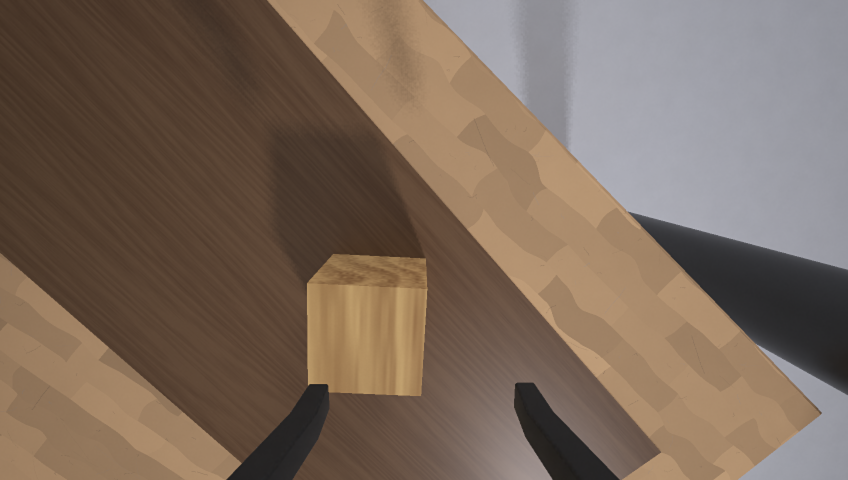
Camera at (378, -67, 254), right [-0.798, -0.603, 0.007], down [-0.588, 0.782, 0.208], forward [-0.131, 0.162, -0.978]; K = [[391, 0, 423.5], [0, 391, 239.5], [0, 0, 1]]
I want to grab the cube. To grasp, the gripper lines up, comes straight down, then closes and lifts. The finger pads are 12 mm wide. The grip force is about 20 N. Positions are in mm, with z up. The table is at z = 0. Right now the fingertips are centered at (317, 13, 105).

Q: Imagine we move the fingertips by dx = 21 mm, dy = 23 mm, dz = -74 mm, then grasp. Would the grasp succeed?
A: Yes

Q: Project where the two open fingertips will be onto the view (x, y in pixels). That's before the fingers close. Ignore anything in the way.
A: (307, 333) and (436, 333)

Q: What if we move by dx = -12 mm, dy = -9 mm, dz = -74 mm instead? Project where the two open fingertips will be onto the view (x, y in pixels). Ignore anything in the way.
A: (380, 324) and (509, 323)

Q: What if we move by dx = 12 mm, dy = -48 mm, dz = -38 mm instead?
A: (380, 269) and (539, 268)

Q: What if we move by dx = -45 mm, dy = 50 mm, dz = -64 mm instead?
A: (367, 430) and (494, 429)

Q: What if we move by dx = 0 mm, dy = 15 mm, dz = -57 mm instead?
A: (337, 356) and (474, 355)

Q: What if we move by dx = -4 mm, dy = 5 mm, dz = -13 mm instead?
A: (335, 393) and (507, 392)

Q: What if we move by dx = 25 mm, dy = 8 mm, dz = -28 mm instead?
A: (290, 347) and (451, 346)

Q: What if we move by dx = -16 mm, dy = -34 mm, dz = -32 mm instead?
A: (410, 326) and (568, 325)
